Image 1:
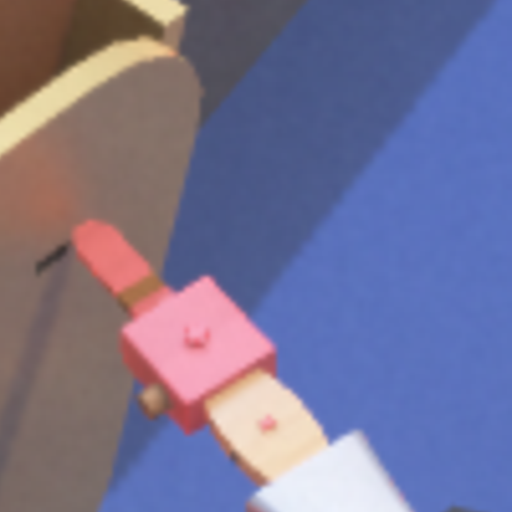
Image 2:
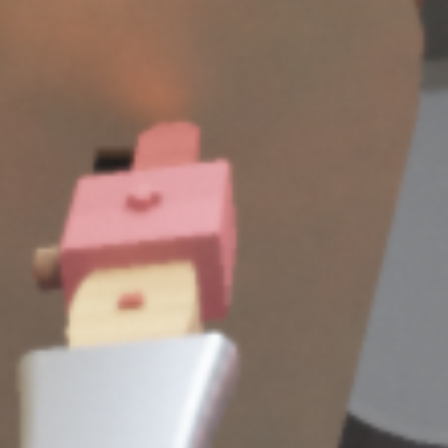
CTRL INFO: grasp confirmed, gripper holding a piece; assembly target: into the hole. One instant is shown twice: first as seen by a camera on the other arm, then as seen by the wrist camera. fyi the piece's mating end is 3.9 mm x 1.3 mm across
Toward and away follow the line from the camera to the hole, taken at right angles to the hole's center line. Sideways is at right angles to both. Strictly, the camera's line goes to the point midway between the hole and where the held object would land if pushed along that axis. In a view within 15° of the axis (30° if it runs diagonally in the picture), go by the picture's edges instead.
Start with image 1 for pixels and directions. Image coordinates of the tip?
[81, 227]
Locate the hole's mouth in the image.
[52, 258]
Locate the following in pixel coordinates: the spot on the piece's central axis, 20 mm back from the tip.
[215, 376]
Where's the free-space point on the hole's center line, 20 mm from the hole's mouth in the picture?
[221, 383]
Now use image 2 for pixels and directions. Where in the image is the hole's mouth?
[126, 161]
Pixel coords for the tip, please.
[172, 127]
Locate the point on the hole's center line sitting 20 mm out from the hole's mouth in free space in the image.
[169, 305]
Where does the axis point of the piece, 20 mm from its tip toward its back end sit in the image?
[146, 266]
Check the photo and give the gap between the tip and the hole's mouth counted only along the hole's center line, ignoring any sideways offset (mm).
1 mm
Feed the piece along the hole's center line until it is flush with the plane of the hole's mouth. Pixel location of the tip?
[170, 123]
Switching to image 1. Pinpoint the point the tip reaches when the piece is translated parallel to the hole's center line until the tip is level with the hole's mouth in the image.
[76, 223]
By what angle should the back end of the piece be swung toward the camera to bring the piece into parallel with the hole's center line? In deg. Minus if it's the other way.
-8
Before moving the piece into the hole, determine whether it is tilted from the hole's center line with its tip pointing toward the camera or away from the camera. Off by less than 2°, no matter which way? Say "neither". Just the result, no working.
Away
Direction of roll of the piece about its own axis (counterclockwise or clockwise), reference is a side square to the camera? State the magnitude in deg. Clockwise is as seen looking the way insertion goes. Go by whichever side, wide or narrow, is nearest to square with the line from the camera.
Hard to tell from this view: somewhere between 36° clockwise and 19° counterclockwise. I'd look again from closer, or from another side.
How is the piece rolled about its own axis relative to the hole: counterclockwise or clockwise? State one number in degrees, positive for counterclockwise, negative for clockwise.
14
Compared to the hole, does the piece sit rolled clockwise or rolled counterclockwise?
Counterclockwise
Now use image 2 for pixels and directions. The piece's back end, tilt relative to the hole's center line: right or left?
Left
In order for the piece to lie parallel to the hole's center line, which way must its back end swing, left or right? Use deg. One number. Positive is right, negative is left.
12
